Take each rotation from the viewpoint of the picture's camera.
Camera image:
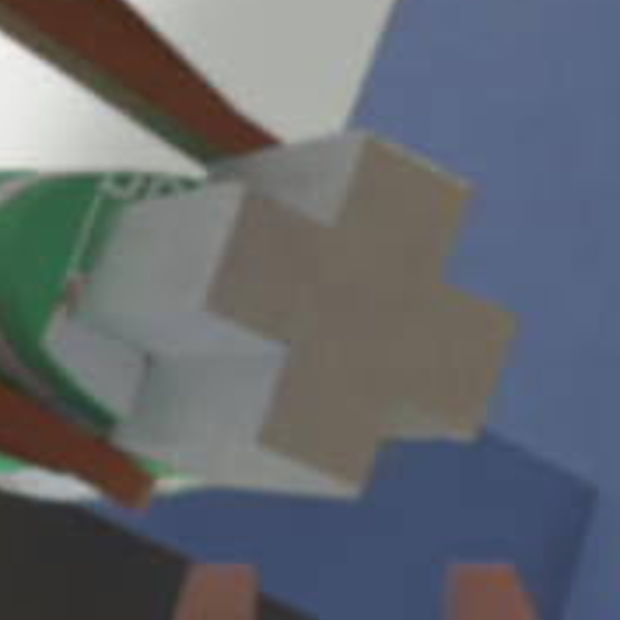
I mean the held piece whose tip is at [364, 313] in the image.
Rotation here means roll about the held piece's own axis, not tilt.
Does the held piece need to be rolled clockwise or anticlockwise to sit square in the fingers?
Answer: Clockwise
